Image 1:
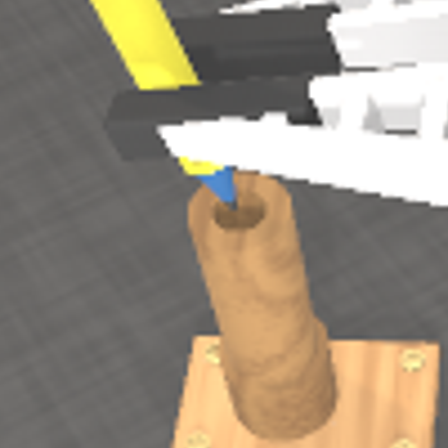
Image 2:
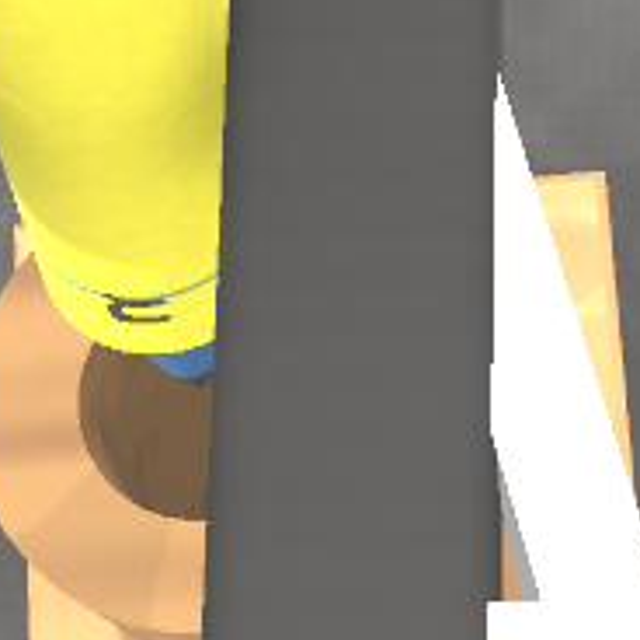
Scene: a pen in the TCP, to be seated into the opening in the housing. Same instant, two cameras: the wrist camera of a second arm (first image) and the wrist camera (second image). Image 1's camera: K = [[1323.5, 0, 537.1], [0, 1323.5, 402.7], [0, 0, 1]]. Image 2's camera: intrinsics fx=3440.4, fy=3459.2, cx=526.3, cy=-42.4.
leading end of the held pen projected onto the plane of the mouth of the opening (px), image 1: (235, 210)
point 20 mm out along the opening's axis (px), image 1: (219, 128)
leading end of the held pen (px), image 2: (198, 377)

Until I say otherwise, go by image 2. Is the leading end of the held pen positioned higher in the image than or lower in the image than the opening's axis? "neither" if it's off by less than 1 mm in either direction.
neither

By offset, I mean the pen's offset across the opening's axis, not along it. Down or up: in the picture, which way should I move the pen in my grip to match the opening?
down
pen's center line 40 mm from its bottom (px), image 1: (137, 23)
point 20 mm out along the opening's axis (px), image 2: (110, 294)
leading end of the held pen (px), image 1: (235, 209)
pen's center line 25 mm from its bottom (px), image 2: (115, 79)
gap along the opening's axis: 0 mm
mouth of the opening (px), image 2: (199, 397)
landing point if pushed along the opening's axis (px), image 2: (199, 378)

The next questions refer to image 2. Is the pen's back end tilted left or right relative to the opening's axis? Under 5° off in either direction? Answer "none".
none

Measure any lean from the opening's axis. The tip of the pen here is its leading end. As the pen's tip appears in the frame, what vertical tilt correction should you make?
Tip tilted up

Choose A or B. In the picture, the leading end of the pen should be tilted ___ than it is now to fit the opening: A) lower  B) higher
B
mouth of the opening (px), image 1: (239, 210)

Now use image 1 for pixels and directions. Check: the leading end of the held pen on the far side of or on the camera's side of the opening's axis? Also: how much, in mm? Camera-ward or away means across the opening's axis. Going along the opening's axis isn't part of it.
0 mm

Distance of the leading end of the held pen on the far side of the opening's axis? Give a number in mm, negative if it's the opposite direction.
0
